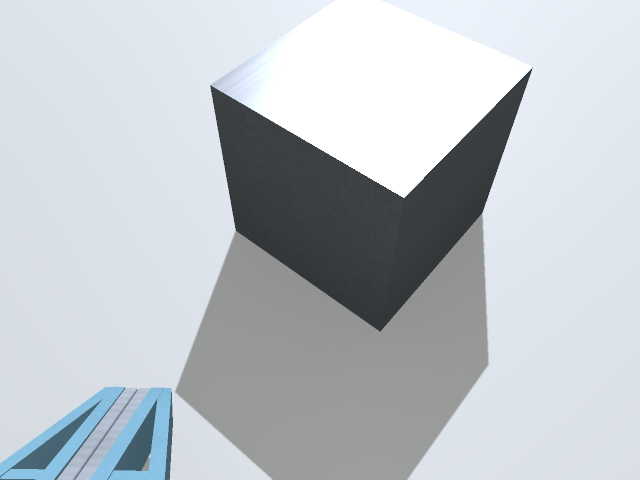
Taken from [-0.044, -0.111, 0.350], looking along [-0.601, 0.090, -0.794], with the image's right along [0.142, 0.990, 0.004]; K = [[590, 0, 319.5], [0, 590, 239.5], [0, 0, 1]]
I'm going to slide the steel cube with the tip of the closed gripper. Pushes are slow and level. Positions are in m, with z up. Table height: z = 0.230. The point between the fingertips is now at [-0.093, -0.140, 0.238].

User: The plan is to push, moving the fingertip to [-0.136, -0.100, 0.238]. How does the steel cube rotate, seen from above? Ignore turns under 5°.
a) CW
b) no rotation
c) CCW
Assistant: a
